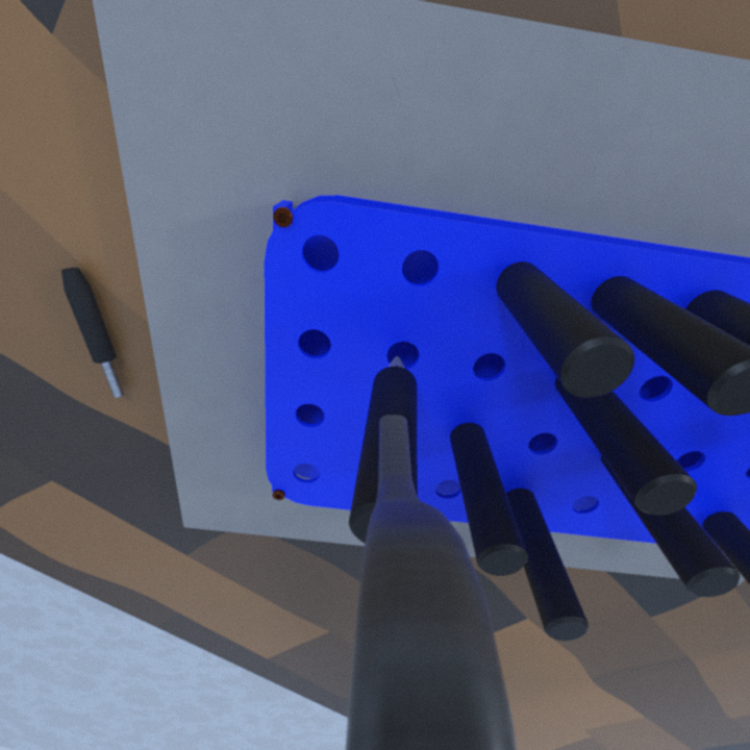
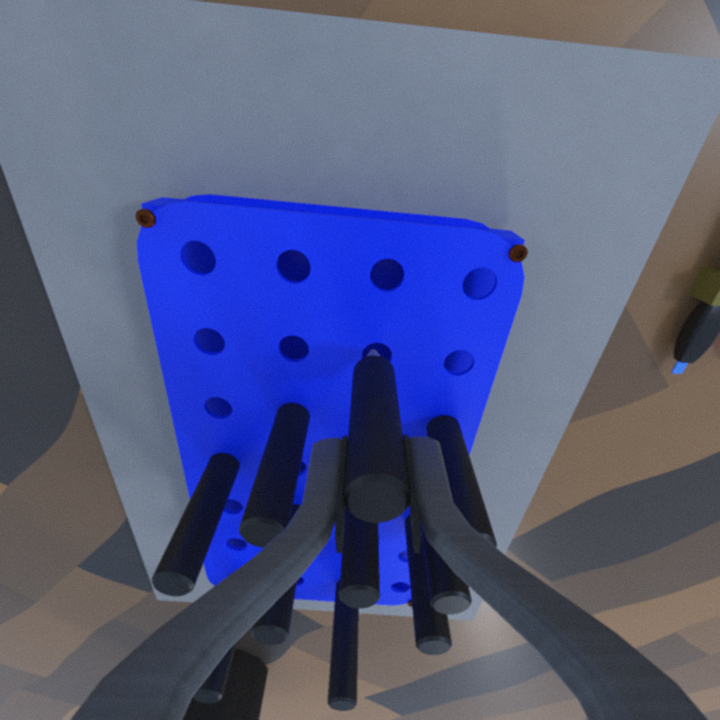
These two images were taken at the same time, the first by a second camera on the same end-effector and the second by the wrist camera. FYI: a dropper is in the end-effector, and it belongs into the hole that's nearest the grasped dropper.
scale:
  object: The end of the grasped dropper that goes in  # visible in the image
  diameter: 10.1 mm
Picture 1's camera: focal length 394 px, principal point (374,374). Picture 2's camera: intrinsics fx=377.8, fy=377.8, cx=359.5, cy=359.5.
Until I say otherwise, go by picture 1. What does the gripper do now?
Tilt the dropper's tail end 4.0° to the right, pivoting on its tip. Move the dropper 0.20 cm to the right and 0.10 cm toward the viewer. Then slide it straight in.
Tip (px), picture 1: (397,359)
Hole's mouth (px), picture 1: (402,356)
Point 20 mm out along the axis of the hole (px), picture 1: (405,388)
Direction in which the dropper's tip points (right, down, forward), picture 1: [0.09, -0.51, 0.85]
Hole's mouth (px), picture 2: (376,356)
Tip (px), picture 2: (373,351)
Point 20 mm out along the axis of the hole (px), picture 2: (378,388)
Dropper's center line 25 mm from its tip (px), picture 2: (374,388)
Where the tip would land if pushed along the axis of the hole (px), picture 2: (373,351)
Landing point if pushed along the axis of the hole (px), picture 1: (397,359)
